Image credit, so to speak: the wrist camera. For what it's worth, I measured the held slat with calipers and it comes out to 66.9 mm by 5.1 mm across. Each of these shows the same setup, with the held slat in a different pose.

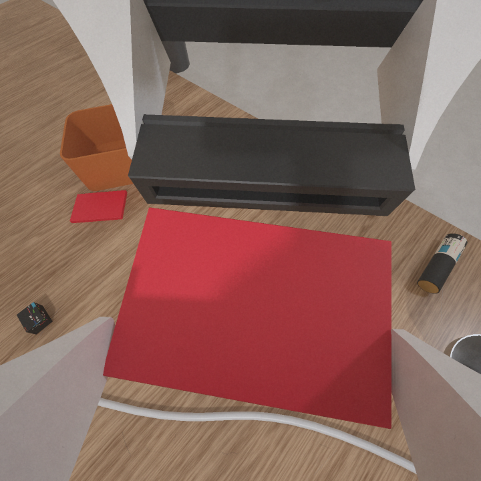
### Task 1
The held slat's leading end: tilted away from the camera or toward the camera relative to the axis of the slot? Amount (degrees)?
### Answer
3° toward
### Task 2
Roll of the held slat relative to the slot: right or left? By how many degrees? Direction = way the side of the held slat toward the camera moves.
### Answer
0°
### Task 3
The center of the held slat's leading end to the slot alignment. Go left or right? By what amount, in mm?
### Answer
0 mm
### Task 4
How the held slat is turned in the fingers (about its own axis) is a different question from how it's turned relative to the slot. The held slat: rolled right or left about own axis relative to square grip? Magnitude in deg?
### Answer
0°
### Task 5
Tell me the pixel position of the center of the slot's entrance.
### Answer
(266, 198)
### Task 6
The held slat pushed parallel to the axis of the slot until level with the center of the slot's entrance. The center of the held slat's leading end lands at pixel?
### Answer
(267, 198)
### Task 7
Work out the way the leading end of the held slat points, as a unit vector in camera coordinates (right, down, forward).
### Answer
[0.16, -0.94, 0.29]

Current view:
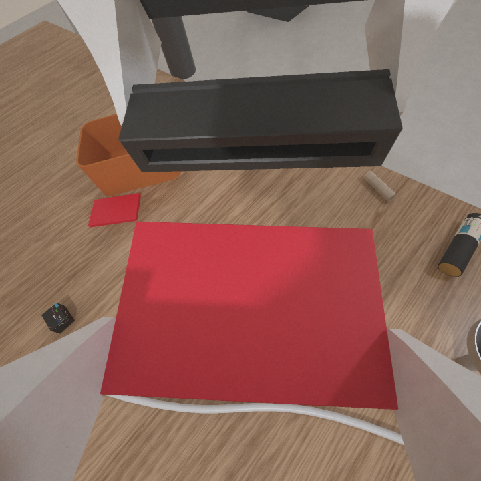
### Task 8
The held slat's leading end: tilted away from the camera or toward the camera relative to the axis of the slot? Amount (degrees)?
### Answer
0°
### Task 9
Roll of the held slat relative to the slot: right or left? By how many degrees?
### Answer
5° right
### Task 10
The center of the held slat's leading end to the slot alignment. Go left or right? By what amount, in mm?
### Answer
0 mm
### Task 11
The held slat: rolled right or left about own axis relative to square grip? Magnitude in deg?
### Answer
0°
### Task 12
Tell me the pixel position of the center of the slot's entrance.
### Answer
(254, 154)
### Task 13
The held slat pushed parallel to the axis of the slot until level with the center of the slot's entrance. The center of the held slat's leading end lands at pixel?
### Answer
(254, 169)
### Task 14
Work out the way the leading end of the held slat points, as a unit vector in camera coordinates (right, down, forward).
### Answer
[0.04, -0.93, 0.38]

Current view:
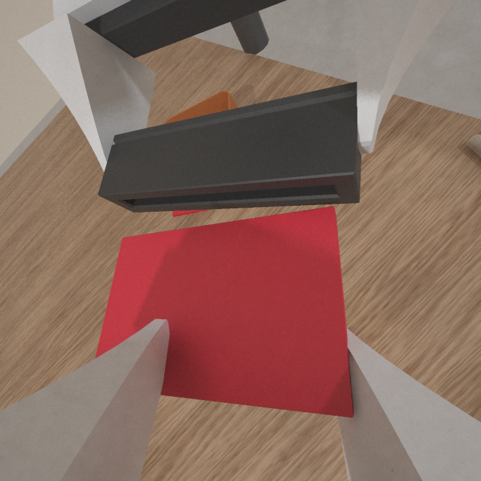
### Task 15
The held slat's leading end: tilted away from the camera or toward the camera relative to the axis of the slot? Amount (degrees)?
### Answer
9° away
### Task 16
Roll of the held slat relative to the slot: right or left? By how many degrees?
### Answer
2° right
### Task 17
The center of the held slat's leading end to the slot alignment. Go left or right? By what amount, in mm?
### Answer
3 mm left
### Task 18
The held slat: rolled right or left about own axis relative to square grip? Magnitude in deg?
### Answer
22° left
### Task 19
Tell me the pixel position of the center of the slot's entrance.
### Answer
(211, 199)
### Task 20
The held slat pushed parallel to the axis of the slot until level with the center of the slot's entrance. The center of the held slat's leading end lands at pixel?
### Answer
(219, 205)
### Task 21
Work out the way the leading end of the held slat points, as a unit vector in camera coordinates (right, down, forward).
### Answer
[0.04, -0.93, 0.38]

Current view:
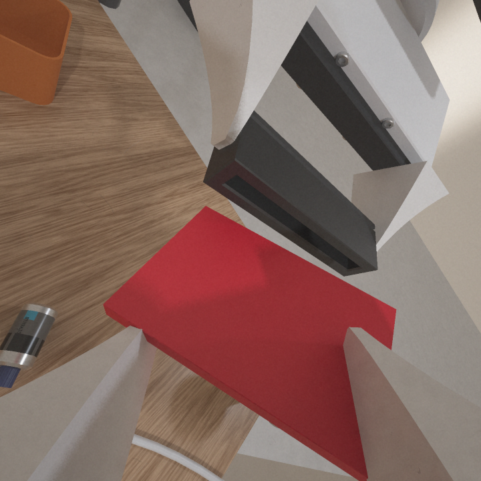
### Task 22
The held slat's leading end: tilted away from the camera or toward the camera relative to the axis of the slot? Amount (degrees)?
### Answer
19° away
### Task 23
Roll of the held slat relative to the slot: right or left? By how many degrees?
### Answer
33° left
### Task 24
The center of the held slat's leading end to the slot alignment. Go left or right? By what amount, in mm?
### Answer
3 mm right
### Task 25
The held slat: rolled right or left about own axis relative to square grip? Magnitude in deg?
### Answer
14° right
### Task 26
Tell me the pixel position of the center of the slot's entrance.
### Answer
(303, 233)
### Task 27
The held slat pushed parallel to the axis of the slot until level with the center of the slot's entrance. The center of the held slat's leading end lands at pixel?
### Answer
(295, 226)
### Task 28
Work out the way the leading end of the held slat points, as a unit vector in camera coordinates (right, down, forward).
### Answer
[0.45, -0.61, 0.65]
